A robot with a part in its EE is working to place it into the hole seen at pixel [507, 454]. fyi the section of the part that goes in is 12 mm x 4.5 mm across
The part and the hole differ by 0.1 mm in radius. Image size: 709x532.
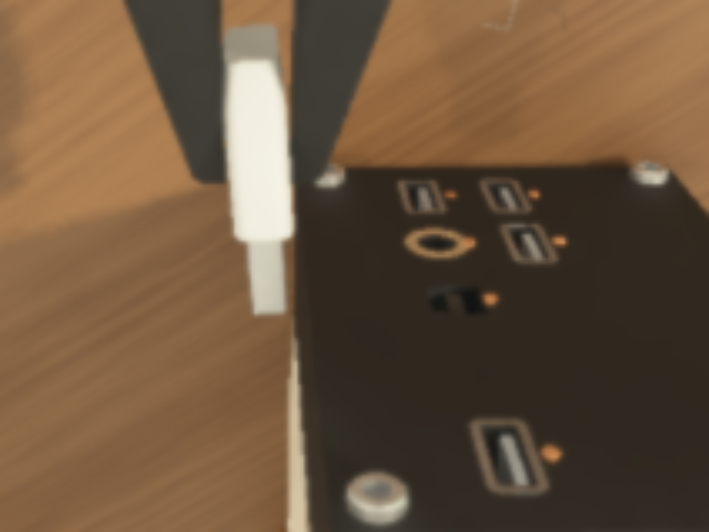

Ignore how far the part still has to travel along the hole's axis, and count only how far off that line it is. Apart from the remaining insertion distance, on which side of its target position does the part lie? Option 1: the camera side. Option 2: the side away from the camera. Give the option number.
2
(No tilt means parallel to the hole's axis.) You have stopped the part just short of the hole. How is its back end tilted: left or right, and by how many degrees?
Left, 3.7°
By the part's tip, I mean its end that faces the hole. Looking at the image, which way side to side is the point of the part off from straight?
Right
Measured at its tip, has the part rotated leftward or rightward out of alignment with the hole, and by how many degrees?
Rightward, 3.7°
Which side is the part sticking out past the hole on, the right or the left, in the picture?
left
